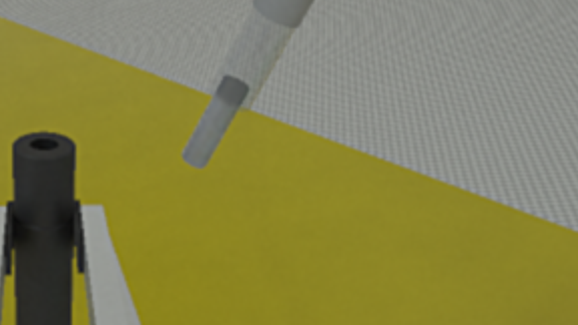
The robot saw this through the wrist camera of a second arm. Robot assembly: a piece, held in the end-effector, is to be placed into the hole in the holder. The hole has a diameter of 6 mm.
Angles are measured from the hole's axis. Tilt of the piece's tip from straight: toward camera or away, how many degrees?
Away, 7°
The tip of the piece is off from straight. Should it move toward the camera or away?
toward
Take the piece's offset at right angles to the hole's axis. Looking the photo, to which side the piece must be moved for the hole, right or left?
Left
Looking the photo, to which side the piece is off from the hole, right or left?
Right
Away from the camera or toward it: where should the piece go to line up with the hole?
Away from it
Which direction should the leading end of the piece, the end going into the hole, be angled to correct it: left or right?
right
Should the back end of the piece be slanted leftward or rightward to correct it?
It should be slanted leftward.
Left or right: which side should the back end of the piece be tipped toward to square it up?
Left
